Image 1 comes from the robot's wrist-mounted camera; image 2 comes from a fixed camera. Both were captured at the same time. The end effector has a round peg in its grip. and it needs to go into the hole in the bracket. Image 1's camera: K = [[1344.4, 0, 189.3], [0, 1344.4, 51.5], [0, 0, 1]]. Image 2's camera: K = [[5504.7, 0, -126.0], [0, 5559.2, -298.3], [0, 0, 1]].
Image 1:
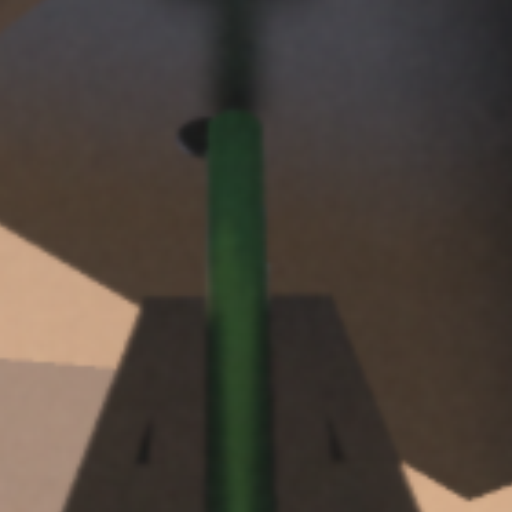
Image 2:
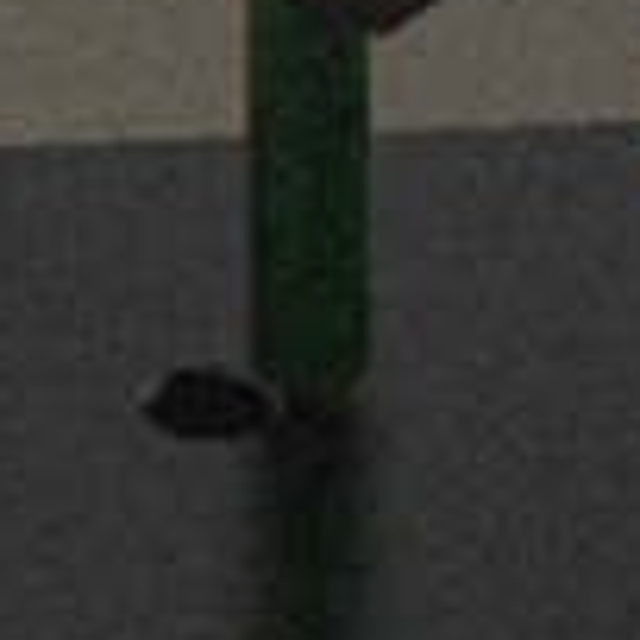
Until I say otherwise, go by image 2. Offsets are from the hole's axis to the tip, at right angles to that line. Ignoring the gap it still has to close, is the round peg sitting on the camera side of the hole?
No
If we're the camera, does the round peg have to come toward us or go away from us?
toward us
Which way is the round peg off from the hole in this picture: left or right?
right
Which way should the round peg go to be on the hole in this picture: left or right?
left
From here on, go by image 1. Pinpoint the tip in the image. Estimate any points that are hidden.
(235, 123)
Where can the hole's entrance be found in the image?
(207, 138)
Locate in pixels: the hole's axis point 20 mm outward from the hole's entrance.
(203, 349)
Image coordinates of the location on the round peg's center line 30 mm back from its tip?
(240, 475)
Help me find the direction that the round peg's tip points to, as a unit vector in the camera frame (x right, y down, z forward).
[0.01, -0.73, 0.68]
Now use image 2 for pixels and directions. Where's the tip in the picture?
(310, 373)
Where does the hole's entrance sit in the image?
(211, 402)
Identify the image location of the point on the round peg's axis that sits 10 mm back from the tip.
(308, 131)
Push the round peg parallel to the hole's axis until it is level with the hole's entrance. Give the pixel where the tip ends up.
(309, 391)
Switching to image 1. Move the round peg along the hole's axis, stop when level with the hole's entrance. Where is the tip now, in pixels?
(235, 115)
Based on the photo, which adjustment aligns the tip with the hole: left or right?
left
